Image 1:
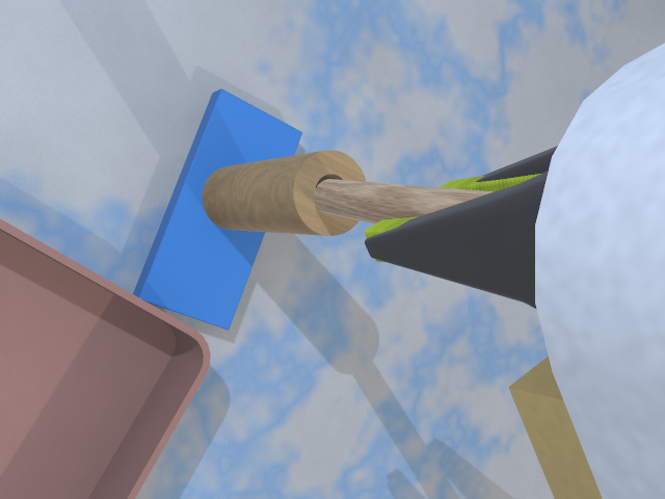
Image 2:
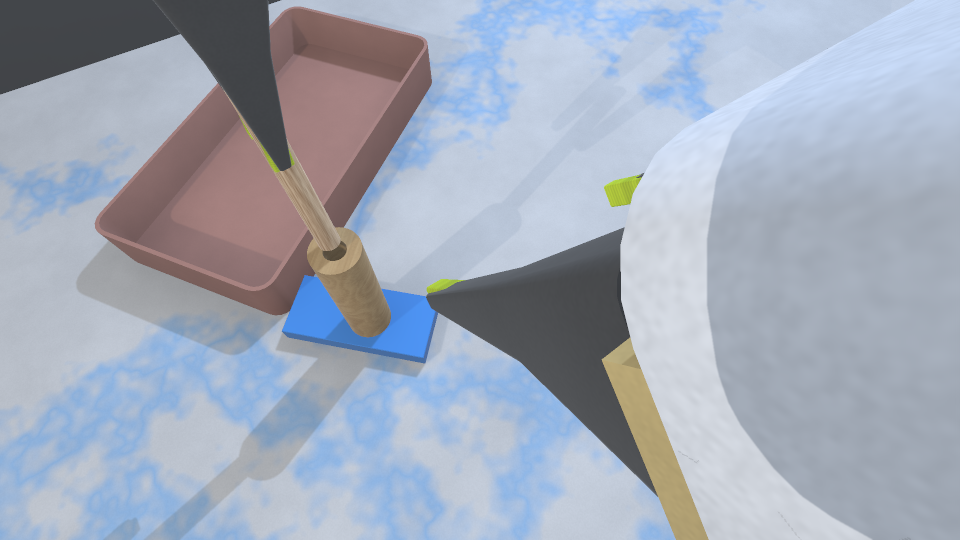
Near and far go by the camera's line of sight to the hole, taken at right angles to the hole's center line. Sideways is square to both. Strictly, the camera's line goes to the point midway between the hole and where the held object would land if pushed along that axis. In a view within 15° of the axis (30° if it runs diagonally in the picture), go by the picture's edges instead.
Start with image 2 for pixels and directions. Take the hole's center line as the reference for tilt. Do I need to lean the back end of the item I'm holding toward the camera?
Yes.
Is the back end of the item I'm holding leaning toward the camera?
No.
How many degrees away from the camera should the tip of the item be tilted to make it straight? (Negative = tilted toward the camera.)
9°
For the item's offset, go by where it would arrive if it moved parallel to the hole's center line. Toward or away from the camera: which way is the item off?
Away from the camera
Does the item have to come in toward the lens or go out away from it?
in
